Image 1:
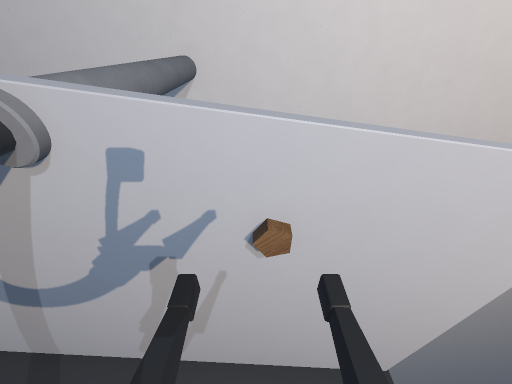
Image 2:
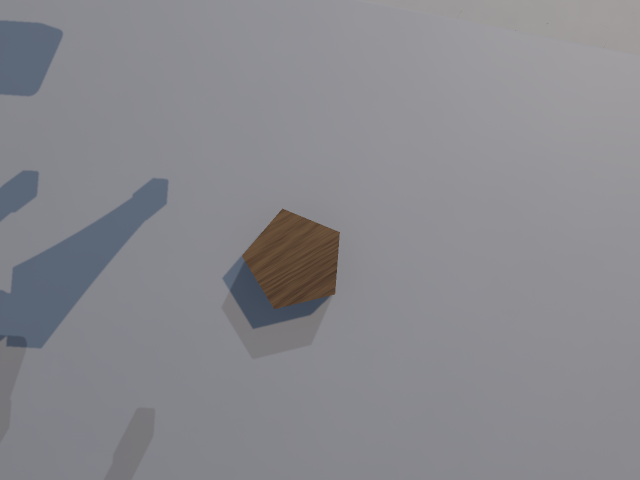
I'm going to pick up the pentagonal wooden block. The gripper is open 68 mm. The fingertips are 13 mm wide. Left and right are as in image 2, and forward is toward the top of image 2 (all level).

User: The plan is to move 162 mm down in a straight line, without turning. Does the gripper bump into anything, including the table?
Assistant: No
